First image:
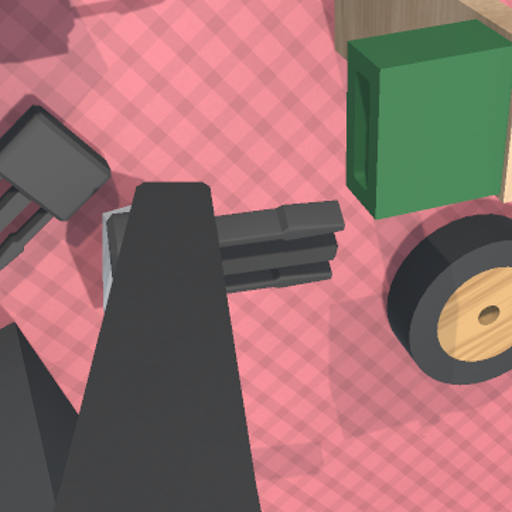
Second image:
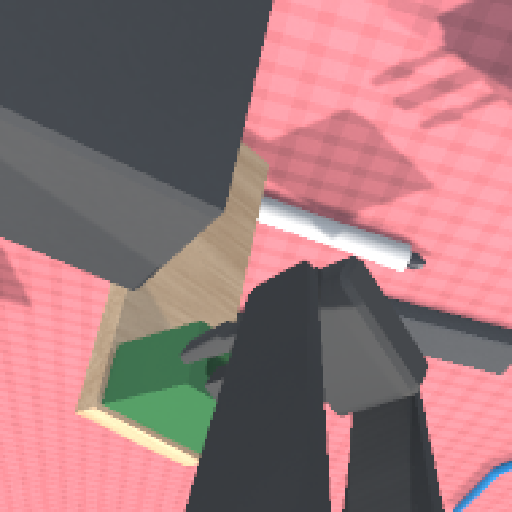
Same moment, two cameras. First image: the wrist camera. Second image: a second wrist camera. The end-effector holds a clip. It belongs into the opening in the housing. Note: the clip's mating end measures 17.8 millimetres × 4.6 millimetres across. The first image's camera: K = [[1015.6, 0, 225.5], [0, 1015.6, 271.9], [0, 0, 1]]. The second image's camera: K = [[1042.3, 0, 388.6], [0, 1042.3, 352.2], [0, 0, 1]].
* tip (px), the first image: (334, 240)
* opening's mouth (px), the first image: (361, 131)
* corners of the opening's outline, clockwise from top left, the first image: (355, 68), (370, 82), (367, 192), (353, 177)
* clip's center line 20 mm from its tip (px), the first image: (206, 258)
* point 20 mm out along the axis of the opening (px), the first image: (238, 155)
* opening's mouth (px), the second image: (245, 382)
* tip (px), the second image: (214, 386)
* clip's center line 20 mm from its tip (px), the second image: (312, 351)
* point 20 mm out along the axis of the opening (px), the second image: (333, 362)
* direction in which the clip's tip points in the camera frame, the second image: [-0.82, 0.28, 0.51]
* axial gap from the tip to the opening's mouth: 7.8 mm
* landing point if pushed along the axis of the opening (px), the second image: (180, 393)
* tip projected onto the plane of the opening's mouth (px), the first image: (380, 230)
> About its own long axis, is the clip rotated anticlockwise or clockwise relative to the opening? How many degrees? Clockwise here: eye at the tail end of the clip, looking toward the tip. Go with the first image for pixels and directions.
clockwise, 26°
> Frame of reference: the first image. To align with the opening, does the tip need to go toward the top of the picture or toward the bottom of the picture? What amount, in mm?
up, 15.6 mm
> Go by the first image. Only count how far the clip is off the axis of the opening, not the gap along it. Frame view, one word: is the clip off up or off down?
down
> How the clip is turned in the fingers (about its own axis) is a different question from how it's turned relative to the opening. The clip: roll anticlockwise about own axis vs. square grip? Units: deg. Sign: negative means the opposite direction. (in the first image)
-15
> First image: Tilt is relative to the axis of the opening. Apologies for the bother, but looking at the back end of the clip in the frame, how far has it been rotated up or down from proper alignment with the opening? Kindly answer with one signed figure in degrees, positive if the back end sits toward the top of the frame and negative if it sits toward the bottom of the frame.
+4°
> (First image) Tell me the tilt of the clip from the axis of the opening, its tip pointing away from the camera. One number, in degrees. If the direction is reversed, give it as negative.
-5
